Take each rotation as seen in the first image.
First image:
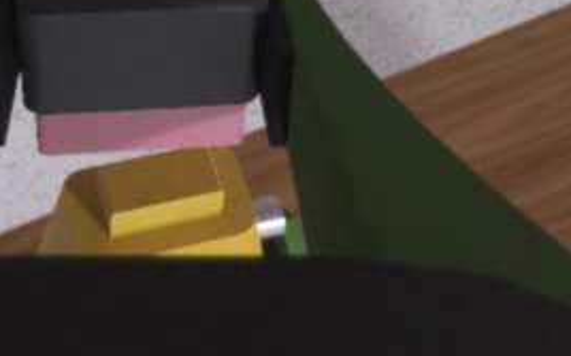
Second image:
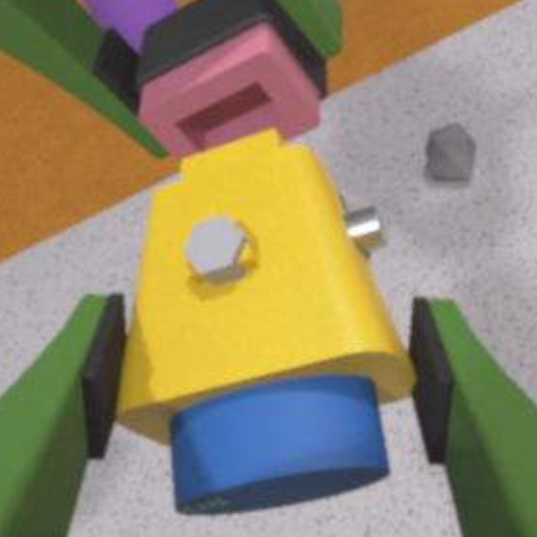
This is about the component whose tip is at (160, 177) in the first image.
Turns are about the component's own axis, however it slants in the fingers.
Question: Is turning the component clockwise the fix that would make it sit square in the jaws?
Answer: No

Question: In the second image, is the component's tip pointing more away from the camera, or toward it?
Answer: Away

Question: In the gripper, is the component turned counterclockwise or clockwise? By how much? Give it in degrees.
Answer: 22 degrees clockwise
